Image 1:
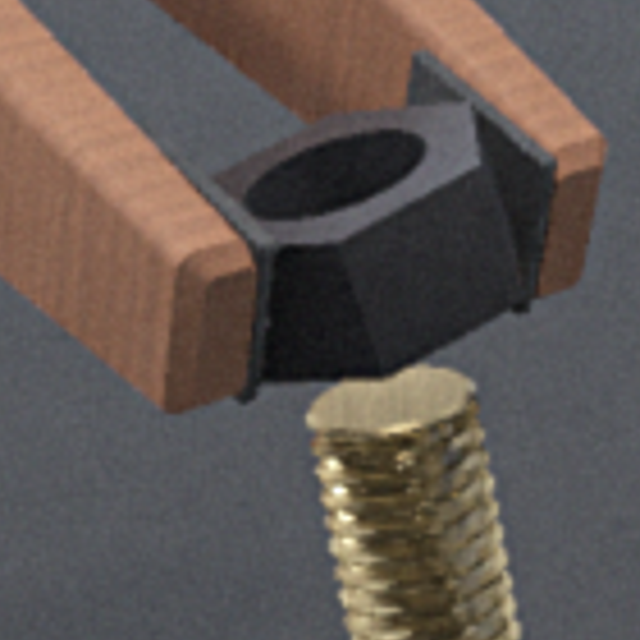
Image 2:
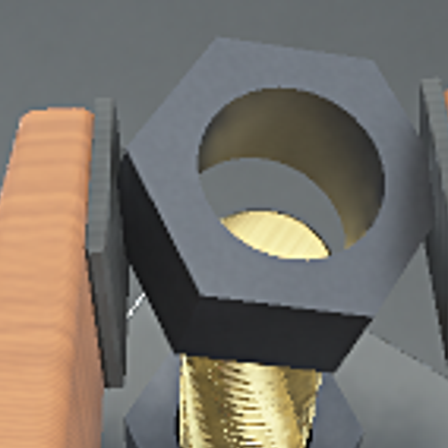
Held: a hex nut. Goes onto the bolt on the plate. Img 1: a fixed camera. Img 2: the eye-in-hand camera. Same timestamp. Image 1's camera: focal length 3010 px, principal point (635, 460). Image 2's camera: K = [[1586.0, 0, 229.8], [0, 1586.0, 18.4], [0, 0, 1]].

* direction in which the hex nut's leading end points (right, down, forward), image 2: [-0.20, 0.54, 0.82]
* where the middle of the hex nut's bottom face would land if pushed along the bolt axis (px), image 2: (255, 273)
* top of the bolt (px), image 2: (261, 277)
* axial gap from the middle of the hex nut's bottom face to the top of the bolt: 8.4 mm
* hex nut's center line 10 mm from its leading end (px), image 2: (283, 189)
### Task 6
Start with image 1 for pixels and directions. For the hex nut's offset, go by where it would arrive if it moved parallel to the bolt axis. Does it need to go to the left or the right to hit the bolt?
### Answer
left
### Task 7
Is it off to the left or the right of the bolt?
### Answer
right
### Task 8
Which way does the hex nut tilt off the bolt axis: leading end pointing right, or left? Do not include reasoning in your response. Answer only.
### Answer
right
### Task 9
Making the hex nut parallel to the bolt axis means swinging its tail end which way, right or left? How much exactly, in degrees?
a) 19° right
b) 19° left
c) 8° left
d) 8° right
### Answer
d
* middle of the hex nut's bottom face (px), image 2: (259, 237)
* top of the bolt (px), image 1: (390, 397)
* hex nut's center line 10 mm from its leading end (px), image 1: (347, 210)
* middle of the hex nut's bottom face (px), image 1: (382, 309)
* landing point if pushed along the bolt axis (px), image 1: (398, 396)
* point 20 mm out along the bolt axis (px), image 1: (351, 187)
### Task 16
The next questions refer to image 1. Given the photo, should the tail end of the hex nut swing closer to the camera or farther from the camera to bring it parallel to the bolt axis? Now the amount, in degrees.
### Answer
farther, 5°
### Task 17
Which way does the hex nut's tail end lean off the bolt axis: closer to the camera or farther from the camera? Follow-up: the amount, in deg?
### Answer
closer, 5°
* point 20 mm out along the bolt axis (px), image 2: (272, 185)
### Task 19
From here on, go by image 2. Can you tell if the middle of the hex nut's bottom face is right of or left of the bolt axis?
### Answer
left
